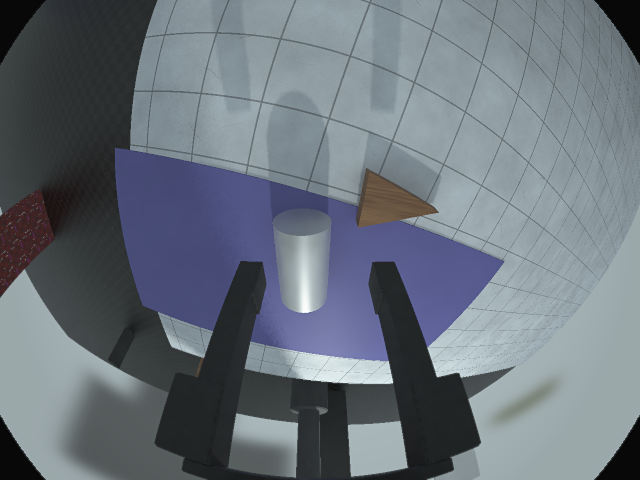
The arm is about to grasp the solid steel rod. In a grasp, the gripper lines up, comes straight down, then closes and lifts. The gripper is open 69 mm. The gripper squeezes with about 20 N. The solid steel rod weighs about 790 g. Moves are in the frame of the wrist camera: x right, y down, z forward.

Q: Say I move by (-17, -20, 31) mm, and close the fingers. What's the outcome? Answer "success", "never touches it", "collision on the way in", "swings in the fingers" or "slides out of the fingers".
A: success

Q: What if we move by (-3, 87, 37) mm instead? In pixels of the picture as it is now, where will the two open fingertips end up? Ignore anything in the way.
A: (276, 360) and (352, 361)

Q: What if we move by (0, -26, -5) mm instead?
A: (262, 232) and (372, 233)

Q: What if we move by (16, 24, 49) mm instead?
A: (296, 291) and (374, 291)
